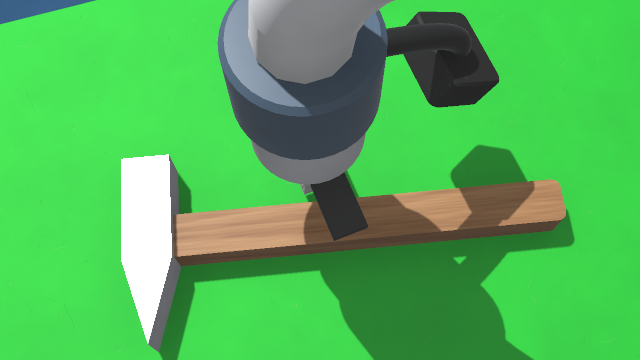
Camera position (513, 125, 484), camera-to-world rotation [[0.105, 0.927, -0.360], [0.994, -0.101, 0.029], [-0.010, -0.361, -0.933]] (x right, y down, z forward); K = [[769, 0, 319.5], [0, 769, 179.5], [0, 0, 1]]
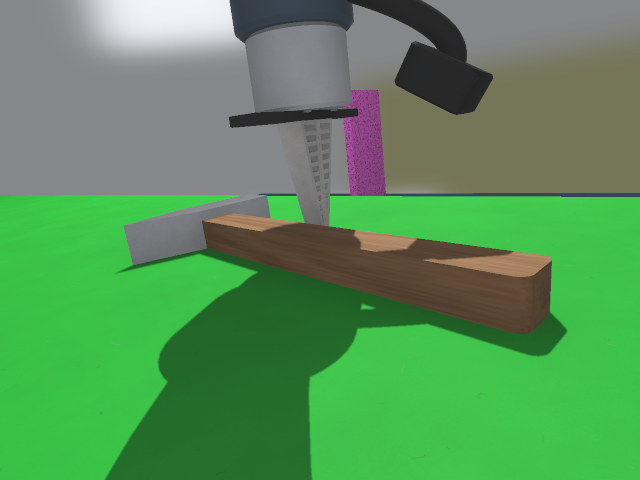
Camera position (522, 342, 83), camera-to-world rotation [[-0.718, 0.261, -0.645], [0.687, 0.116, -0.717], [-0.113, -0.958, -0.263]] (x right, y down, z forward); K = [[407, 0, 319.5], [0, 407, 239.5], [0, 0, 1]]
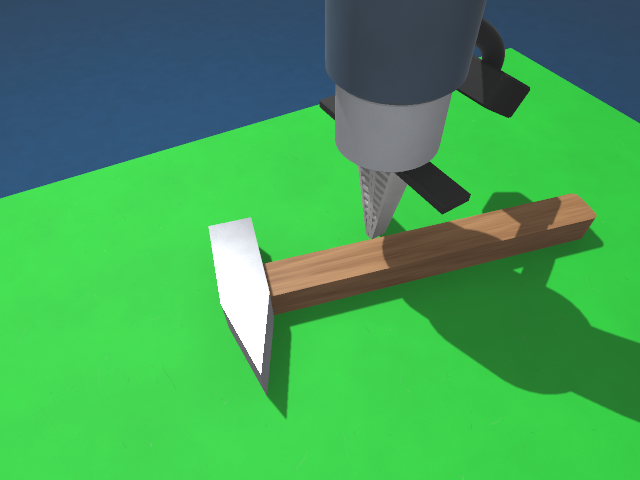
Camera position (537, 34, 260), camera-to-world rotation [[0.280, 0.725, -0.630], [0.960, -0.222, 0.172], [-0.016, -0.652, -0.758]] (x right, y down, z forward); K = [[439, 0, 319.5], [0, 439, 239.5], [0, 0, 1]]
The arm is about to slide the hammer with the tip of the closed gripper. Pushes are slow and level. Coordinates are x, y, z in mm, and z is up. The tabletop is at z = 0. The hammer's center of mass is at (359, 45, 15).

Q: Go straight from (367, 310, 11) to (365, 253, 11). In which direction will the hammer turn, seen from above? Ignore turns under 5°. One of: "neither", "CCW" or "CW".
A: neither
